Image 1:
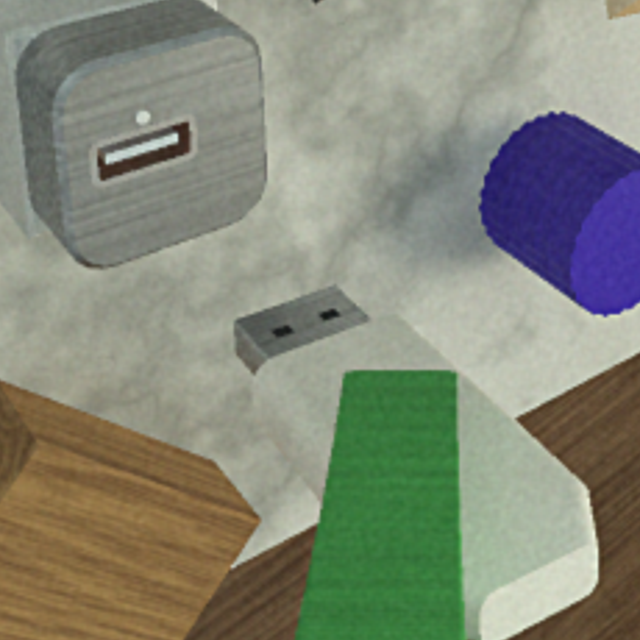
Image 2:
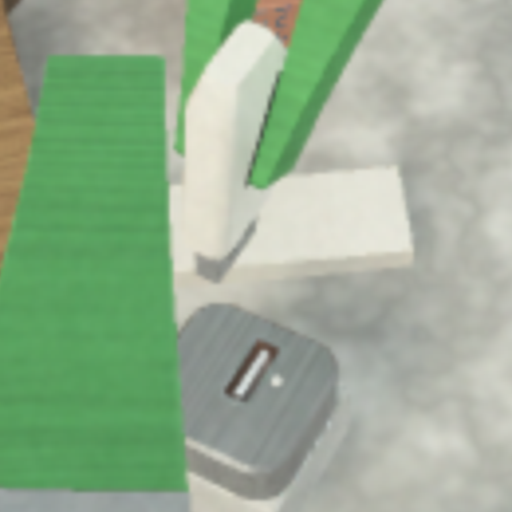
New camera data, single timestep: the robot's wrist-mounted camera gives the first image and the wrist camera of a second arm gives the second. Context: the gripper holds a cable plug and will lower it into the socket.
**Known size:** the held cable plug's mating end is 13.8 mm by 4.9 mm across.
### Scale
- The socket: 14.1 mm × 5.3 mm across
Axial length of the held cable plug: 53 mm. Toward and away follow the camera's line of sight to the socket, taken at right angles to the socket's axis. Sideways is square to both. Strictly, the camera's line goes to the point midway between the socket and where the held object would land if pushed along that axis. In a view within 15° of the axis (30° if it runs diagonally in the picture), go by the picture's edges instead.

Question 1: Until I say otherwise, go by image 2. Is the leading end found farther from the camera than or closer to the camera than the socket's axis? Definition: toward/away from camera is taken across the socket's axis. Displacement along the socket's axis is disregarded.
Farther
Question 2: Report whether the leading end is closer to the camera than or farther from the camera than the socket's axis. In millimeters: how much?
3 mm farther
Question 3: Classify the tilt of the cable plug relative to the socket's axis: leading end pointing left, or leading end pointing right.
Left
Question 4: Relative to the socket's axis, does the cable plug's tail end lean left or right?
Right
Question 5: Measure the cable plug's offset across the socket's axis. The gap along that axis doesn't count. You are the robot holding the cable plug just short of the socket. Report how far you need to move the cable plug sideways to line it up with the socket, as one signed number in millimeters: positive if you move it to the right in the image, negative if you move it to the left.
+3 mm
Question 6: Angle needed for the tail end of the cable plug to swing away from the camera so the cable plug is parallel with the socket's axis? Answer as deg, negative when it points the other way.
-2
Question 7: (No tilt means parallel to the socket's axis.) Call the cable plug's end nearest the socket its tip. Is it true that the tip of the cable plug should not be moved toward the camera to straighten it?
Yes
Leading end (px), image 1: (286, 319)
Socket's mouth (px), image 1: (144, 150)
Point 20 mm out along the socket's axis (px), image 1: (209, 211)
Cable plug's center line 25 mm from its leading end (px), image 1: (388, 429)
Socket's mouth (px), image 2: (252, 370)
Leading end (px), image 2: (225, 252)
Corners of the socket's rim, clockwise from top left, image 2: (257, 338), (281, 348), (246, 404), (222, 393)
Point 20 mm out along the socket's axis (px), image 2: (249, 322)
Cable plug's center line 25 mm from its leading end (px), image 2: (232, 166)
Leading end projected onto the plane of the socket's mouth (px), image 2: (234, 359)
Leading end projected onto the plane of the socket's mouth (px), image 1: (143, 177)
